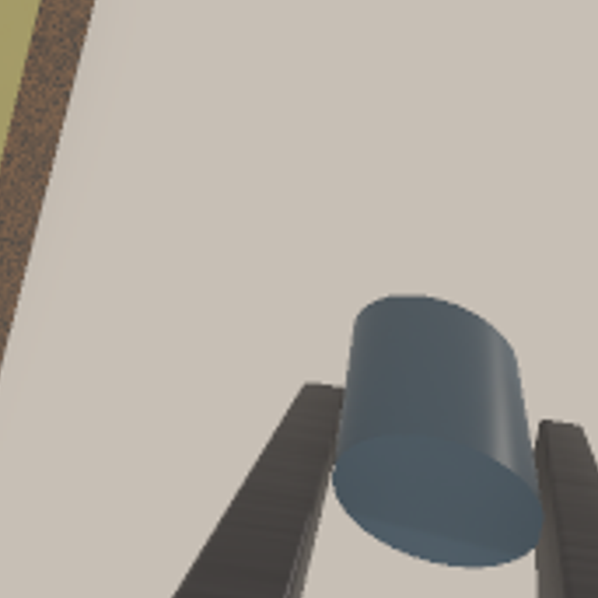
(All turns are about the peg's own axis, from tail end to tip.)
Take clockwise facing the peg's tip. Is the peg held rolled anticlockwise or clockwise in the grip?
Anticlockwise
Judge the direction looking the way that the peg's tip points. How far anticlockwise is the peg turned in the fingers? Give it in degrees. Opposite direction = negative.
-15
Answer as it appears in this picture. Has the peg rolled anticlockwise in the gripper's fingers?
No
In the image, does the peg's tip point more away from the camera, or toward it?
Away
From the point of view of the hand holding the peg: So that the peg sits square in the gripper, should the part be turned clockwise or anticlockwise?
Anticlockwise
